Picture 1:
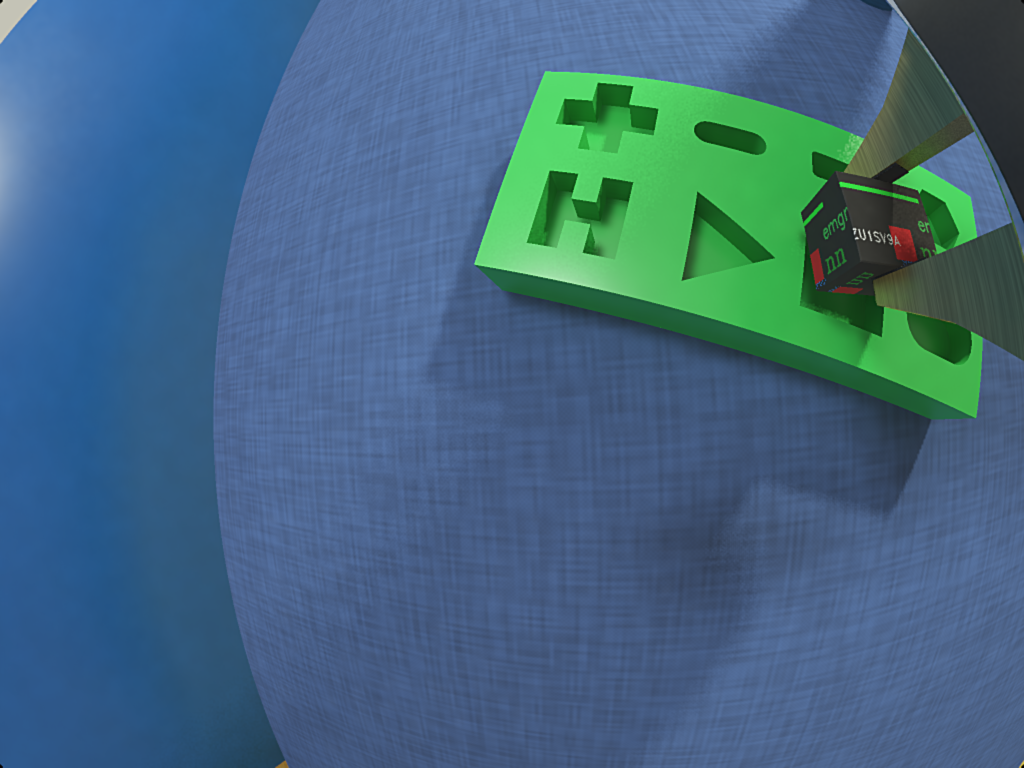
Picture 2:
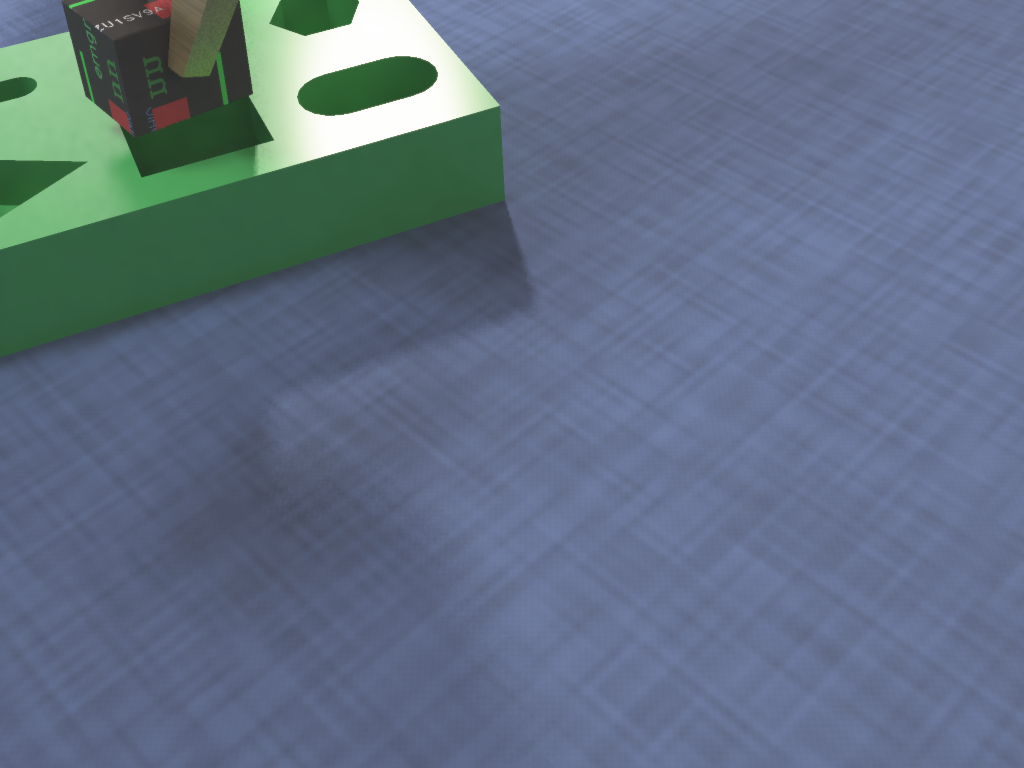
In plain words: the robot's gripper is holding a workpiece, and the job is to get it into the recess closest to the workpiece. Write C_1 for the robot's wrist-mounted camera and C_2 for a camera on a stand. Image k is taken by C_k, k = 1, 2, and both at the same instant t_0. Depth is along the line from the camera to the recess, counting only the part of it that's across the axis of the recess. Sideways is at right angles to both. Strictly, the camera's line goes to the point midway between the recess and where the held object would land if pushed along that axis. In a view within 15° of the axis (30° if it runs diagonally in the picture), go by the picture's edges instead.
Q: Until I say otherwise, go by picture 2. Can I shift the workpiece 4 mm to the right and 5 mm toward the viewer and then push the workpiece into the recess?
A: Not yet. Tilt the workpiece's back end 4 degrees to the left, pivoting on its leading end. Twist it 17 degrees clockwise, as seen from its back end. Then make that move, and slide it straight in.
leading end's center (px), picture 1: (849, 255)
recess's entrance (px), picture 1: (846, 283)
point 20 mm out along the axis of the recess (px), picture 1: (877, 260)
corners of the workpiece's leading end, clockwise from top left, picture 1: (800, 213), (876, 224), (893, 298), (816, 291)
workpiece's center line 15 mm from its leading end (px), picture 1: (876, 235)
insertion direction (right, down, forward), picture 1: [0.30, 0.09, 0.95]
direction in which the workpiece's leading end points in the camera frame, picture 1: [0.23, 0.08, 0.97]
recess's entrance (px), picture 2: (195, 132)
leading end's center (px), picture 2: (169, 96)
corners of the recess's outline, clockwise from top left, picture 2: (119, 124), (245, 90), (274, 140), (141, 177)
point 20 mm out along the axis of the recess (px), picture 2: (175, 57)
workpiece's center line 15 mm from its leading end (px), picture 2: (158, 37)
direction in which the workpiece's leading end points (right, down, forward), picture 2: [-0.01, 0.73, 0.68]
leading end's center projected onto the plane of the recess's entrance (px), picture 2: (177, 123)
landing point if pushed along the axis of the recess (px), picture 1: (839, 264)
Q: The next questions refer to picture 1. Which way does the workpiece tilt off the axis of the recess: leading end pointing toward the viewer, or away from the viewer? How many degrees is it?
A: 3 degrees toward
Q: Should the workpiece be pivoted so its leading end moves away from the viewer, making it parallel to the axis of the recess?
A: yes
